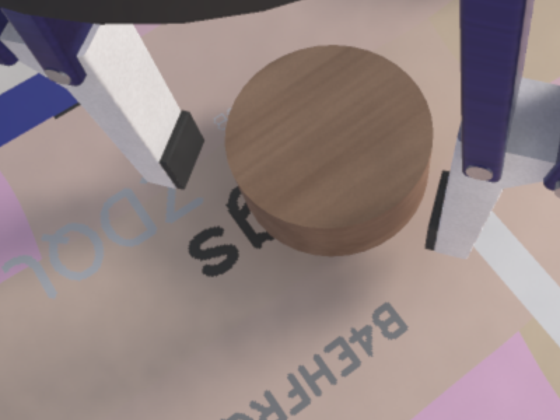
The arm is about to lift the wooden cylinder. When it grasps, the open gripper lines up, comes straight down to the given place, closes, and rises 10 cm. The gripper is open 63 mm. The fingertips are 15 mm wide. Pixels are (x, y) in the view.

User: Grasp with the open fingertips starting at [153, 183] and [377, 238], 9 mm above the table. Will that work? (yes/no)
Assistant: no
